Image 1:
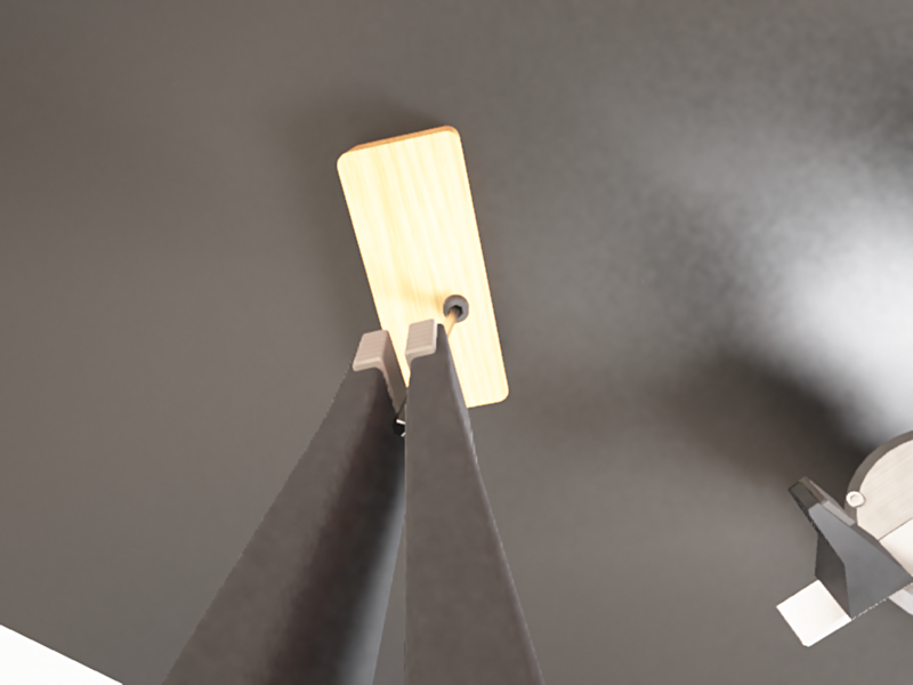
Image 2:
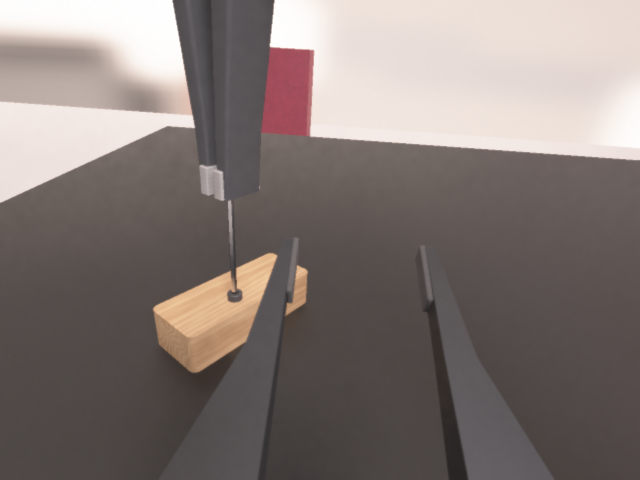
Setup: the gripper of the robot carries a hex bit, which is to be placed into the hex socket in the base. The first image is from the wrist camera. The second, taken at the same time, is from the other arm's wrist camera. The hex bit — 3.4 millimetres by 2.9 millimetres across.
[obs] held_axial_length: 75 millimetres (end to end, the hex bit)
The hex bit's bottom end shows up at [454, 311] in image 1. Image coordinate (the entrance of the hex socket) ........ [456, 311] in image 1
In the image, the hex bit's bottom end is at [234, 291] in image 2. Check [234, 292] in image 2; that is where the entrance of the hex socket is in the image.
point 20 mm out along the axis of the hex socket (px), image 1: [457, 337]
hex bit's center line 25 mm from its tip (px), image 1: [441, 338]
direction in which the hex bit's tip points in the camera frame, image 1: [0.13, -0.33, 0.93]
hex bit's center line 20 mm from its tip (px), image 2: [232, 256]
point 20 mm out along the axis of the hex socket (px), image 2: [233, 260]
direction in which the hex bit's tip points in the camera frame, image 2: [-0.03, 0.95, 0.30]
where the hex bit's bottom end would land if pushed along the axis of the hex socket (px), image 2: [234, 291]
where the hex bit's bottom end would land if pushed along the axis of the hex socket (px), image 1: [454, 311]
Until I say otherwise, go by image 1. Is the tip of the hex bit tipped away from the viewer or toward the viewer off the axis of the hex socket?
away
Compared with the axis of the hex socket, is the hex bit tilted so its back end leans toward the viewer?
yes
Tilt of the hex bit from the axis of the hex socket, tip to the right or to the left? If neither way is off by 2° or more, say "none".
right
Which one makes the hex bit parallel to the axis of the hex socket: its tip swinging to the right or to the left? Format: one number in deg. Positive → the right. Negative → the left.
-8.1
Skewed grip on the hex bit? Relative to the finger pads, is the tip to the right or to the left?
right
